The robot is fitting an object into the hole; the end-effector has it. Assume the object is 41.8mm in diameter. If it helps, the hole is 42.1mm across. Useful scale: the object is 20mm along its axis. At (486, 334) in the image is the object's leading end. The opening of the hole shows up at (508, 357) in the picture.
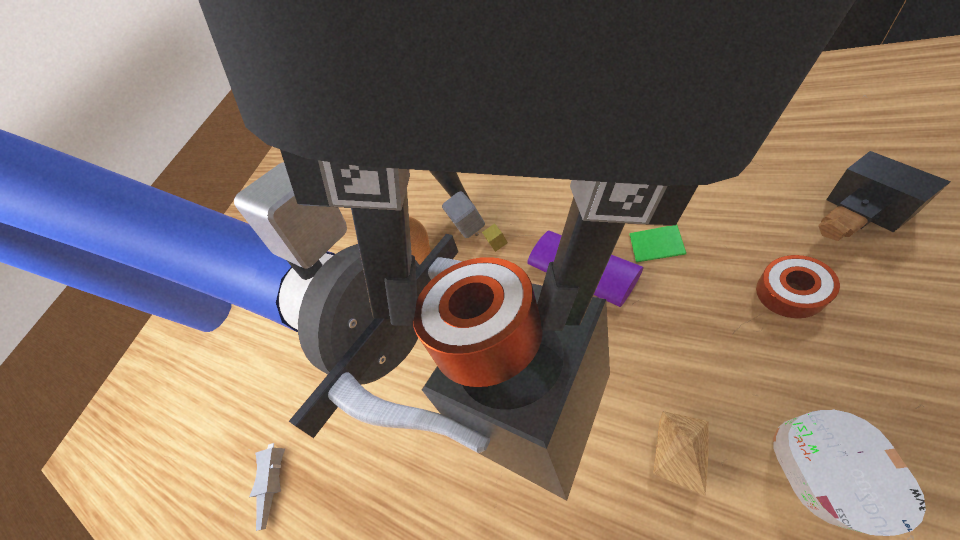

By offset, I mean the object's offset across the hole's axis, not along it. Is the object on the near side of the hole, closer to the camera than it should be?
No
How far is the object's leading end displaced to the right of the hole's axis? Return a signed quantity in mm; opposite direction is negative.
-5
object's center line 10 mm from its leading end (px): (478, 317)
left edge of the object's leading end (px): (433, 356)
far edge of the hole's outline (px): (492, 319)
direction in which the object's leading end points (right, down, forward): [0.27, 0.70, 0.66]
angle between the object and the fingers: 20 degrees
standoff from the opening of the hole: 15 mm
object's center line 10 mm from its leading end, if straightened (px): (478, 317)
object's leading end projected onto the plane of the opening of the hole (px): (495, 356)
